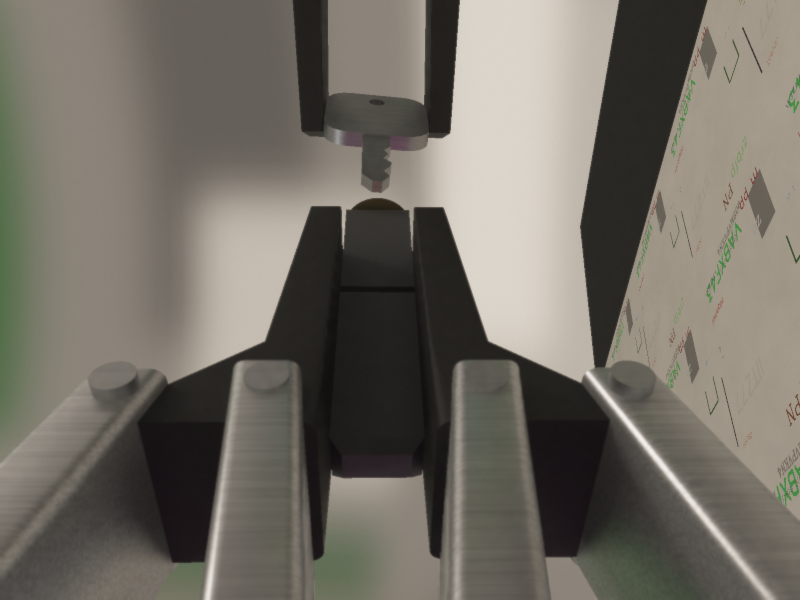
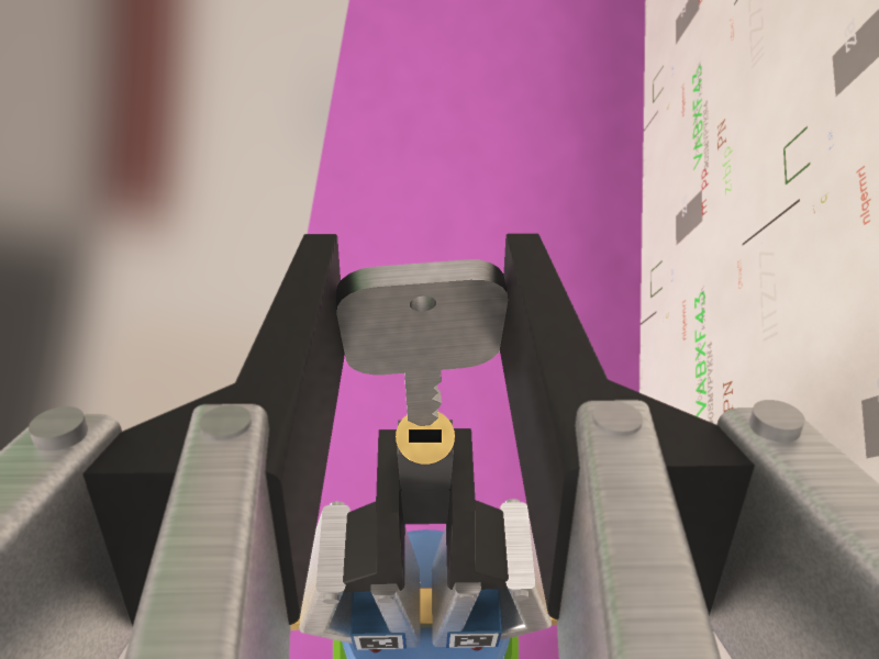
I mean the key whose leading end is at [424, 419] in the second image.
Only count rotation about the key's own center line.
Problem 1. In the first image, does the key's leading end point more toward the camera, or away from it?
toward
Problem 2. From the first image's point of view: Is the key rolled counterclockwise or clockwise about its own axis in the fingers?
clockwise
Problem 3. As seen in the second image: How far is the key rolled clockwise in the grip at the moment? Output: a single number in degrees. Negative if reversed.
-5
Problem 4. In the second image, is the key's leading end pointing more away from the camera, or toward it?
away
